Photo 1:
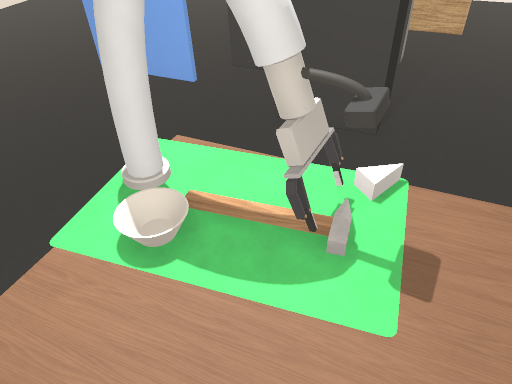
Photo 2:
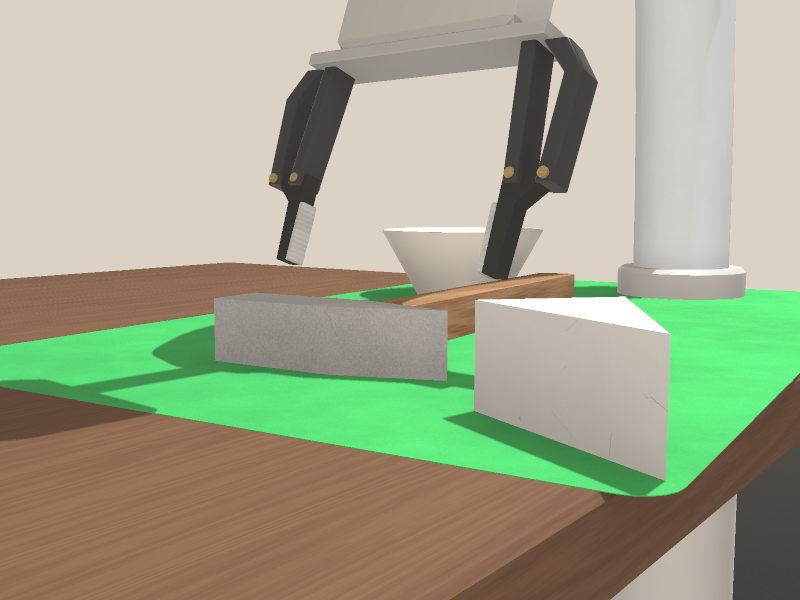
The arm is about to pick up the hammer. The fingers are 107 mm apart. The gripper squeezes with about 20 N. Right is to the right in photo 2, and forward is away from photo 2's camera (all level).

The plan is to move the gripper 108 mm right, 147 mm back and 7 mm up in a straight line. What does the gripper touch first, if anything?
Nothing
